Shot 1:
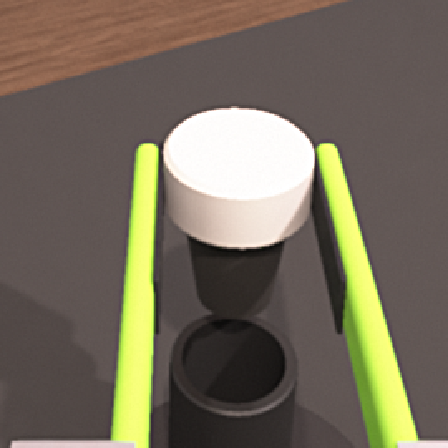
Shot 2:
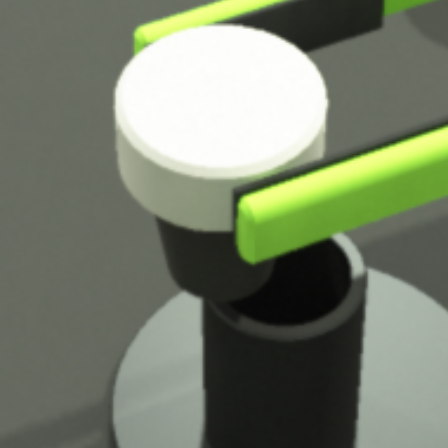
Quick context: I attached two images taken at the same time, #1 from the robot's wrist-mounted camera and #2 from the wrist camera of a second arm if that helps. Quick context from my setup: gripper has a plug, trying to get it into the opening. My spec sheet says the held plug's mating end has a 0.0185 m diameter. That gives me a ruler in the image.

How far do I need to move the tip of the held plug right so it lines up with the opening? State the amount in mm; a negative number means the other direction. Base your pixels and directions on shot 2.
8.7

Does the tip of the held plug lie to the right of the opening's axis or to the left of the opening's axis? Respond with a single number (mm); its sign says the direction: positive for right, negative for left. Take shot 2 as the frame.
-8.7

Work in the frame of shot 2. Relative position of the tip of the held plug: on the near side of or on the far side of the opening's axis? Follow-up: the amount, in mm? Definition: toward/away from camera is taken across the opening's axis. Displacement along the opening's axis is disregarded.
near side, 3.7 mm

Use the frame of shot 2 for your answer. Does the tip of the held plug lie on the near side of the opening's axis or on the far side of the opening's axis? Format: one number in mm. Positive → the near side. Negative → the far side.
3.7
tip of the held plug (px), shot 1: [234, 289]
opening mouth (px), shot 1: [233, 358]
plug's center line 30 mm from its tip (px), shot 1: [238, 153]
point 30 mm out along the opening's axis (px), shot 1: [240, 222]
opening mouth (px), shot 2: [284, 273]
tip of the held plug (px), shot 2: [220, 260]
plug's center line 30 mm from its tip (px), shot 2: [220, 102]
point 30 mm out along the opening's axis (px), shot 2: [288, 118]
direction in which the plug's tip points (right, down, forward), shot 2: [0.02, 0.61, 0.79]
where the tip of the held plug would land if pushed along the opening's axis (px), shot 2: [220, 293]
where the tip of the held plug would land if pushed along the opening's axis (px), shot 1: [233, 318]

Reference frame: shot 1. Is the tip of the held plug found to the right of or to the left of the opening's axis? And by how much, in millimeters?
left, 0.5 mm
